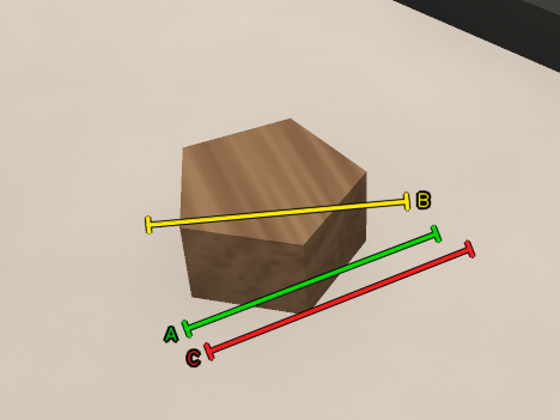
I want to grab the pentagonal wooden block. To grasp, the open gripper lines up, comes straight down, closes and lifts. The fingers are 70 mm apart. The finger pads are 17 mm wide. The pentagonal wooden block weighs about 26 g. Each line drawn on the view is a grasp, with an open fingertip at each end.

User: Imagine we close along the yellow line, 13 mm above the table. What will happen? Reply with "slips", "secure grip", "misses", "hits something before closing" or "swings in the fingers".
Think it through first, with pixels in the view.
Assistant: Open fingertips: [148, 225] and [406, 201]
Way in: clear.
The fingers overlap it by 13 mm from their tips.
Width at the pads: 48 mm
Once gripped, the pads press on it head-on.
Weight: about 26 g
Center of mass: [267, 215], 2 mm horizontally from the middle of where it's gripped
The pads can hold that.
Answer: secure grip
